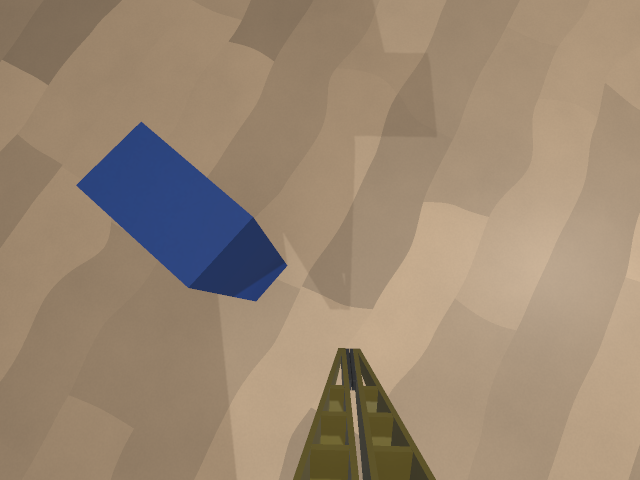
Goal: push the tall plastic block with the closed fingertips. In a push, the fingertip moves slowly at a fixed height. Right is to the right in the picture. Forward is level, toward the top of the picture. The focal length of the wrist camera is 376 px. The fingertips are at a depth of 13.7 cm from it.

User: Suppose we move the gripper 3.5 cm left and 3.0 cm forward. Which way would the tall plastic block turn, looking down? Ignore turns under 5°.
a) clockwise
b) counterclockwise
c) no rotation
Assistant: c

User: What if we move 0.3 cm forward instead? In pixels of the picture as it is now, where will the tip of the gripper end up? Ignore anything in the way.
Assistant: [348, 345]
